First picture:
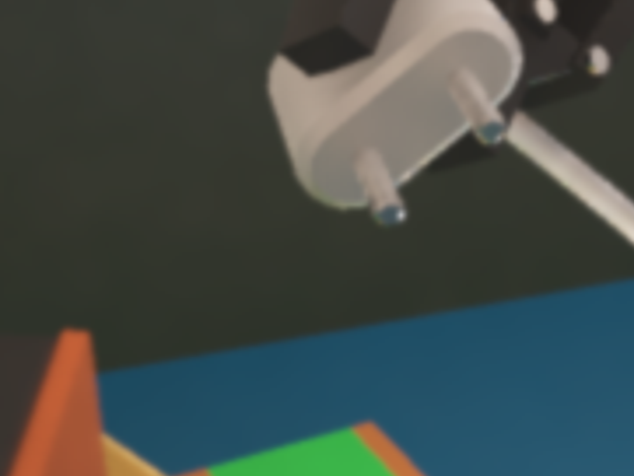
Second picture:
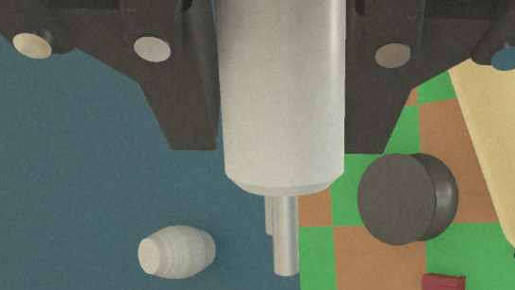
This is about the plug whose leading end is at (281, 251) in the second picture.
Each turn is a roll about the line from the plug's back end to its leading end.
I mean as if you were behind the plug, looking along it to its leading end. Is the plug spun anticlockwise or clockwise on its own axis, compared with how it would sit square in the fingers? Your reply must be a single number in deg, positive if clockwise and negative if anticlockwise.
-7
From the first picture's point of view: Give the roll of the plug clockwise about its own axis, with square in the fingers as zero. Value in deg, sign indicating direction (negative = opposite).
7
